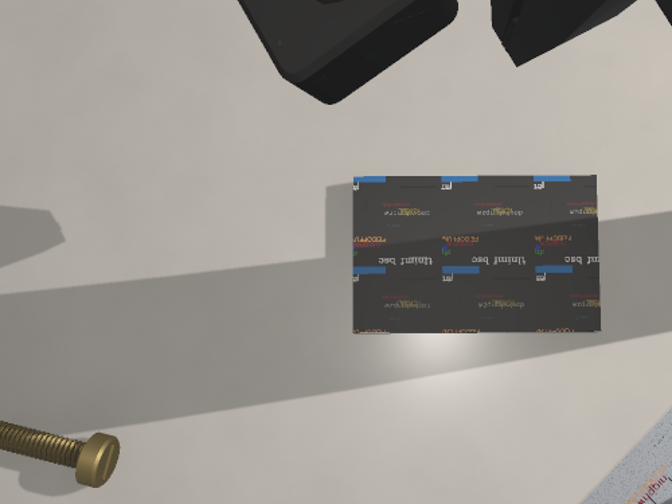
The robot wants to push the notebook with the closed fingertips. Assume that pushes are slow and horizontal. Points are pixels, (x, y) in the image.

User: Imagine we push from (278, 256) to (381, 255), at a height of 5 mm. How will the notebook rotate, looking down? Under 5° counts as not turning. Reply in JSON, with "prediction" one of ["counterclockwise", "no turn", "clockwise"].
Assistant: {"prediction": "no turn"}
